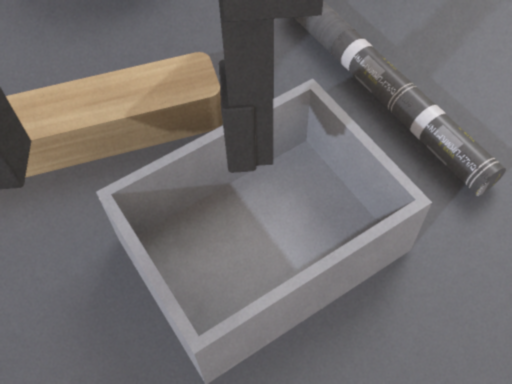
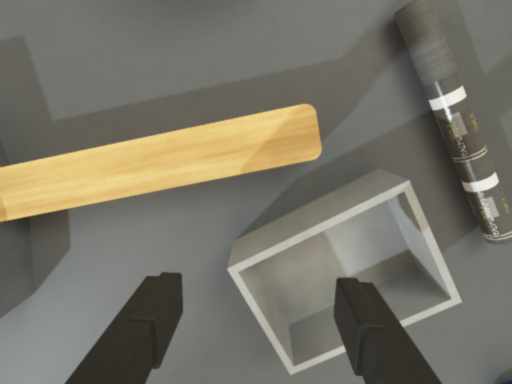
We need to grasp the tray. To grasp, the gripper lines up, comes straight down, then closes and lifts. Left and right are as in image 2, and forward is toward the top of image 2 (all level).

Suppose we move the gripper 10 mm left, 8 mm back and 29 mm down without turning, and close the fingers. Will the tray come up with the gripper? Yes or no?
Yes
